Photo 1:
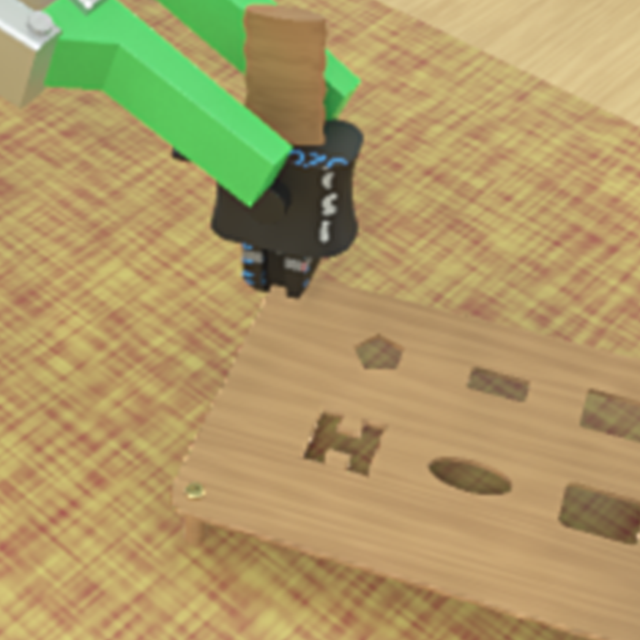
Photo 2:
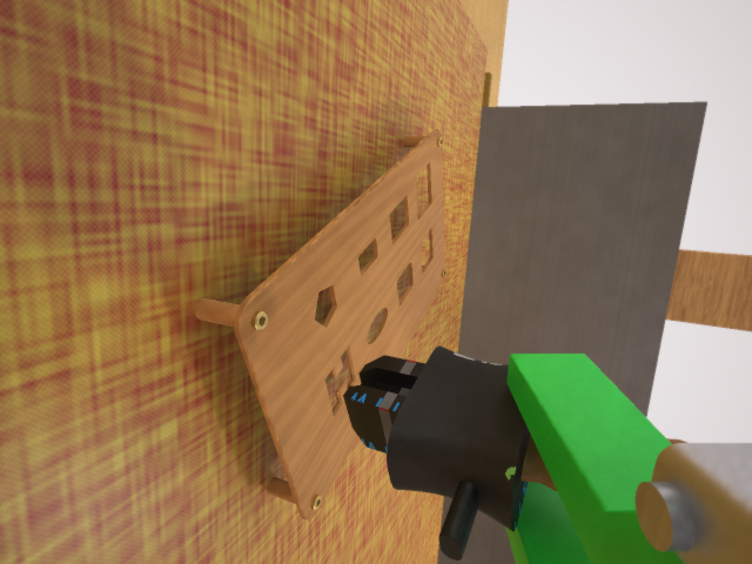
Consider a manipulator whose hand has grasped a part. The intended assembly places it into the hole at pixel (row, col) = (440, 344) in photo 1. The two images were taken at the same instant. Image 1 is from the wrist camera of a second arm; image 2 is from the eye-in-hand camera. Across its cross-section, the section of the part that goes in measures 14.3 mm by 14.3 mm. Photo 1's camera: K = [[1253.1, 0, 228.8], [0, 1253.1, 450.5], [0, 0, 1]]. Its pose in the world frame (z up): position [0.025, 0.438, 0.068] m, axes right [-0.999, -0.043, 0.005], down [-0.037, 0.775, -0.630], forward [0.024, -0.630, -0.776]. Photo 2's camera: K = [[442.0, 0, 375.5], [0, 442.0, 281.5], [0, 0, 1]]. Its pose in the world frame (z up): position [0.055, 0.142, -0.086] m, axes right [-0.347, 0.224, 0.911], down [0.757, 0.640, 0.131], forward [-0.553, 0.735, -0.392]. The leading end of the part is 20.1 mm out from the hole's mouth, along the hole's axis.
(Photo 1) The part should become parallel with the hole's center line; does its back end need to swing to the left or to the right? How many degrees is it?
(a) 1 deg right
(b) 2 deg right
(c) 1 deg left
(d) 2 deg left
b
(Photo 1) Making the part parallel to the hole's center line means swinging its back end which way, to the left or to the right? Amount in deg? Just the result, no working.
2 deg right
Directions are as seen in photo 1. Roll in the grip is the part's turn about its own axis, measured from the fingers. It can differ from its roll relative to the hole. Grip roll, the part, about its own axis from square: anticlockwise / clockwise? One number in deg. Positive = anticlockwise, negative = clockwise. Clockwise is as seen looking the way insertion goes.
14
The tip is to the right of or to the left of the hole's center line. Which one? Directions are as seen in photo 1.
left
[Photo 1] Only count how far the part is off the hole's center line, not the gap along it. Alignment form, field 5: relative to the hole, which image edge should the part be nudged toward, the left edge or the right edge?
Right edge
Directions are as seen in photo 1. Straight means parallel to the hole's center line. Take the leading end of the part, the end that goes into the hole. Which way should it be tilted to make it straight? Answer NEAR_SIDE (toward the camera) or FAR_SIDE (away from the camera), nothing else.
FAR_SIDE
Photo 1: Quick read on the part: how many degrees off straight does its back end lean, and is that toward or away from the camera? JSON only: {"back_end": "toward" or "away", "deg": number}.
{"back_end": "away", "deg": 4}
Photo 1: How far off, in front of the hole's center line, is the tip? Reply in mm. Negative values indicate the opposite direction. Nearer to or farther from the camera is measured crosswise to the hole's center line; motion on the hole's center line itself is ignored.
-28.0
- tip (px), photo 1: (283, 281)
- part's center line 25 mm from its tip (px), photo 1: (284, 187)
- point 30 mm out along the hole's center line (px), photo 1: (355, 346)
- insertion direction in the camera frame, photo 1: [0.00, 0.63, 0.78]
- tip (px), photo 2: (358, 395)
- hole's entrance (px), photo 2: (341, 380)
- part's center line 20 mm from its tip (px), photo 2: (442, 417)
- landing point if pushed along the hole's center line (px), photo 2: (285, 376)
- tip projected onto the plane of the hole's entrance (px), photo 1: (280, 344)
